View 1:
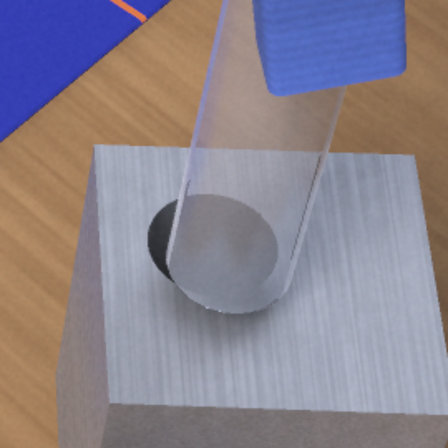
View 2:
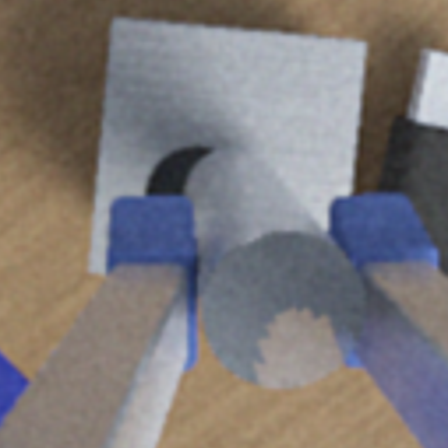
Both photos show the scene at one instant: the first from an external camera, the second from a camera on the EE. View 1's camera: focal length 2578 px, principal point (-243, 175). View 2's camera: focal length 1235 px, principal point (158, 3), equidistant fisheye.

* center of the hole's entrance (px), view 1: (212, 244)
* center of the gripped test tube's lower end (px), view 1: (228, 268)
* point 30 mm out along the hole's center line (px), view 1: (250, 83)
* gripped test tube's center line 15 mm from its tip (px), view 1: (248, 188)
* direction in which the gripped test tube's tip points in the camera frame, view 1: [-0.02, 0.65, 0.76]
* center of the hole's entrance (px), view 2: (195, 196)
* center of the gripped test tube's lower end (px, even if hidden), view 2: (233, 195)
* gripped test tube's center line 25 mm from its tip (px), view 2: (244, 220)
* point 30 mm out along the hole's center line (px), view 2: (205, 229)
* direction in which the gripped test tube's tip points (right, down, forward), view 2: [0.00, 0.02, 1.00]
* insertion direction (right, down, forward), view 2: [-0.01, 0.01, 1.00]
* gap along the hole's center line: 2.6 mm
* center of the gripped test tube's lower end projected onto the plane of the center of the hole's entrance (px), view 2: (232, 192)
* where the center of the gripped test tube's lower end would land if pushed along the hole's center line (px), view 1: (224, 281)
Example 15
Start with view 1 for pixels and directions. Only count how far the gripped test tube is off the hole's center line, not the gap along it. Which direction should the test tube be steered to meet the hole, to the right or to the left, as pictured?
It should be steered to the left.
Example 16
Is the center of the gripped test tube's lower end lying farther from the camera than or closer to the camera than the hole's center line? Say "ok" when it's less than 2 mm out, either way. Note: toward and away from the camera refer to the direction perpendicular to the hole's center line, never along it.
closer
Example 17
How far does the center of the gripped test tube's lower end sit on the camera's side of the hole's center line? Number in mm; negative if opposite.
5.2
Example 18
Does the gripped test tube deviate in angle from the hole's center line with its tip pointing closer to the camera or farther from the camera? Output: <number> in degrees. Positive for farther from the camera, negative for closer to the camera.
-1
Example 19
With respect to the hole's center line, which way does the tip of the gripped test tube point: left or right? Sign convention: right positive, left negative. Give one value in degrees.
0
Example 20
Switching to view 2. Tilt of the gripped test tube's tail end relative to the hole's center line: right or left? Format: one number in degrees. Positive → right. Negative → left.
-1
